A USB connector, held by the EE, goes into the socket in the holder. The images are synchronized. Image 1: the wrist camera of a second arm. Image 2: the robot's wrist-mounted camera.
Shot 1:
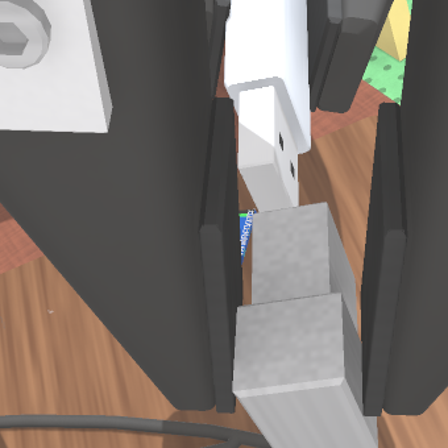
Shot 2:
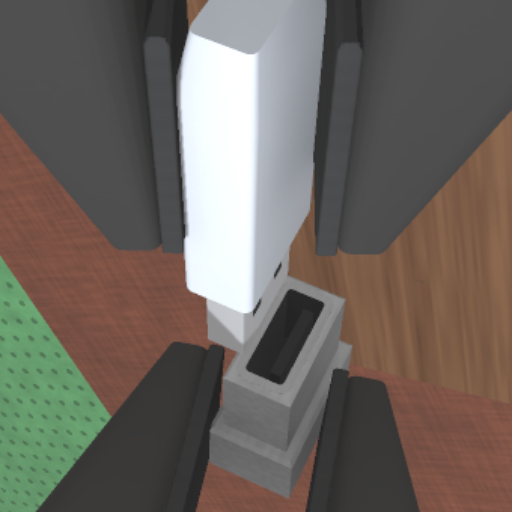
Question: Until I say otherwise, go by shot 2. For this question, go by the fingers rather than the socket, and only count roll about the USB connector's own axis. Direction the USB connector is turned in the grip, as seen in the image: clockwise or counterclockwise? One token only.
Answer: clockwise
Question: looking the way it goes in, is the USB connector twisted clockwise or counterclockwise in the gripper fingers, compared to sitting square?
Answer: clockwise
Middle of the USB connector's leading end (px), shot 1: (269, 195)
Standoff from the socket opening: 6.9 mm
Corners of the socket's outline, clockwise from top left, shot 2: (289, 287), (325, 303), (282, 386), (244, 369)
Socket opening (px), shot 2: (285, 335)
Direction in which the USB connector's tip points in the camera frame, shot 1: [0.03, 0.89, -0.46]
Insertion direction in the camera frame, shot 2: [-0.06, 0.58, 0.81]
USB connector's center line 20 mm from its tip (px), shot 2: (250, 203)
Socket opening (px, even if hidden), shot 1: (306, 245)
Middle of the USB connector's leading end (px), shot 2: (248, 305)
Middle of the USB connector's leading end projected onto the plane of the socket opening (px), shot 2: (248, 335)
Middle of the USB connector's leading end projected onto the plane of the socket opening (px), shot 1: (269, 241)
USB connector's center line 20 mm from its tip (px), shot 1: (269, 73)
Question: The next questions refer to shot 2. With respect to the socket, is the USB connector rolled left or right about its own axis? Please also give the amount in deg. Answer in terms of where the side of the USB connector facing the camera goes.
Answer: 0.0°
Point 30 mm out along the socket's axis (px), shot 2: (296, 186)
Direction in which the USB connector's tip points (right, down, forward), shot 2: [-0.06, 0.58, 0.81]
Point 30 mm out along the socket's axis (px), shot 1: (302, 60)
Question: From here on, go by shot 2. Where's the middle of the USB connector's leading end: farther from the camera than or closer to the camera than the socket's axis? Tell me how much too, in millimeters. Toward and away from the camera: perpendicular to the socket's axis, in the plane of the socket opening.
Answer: 0.1 mm closer
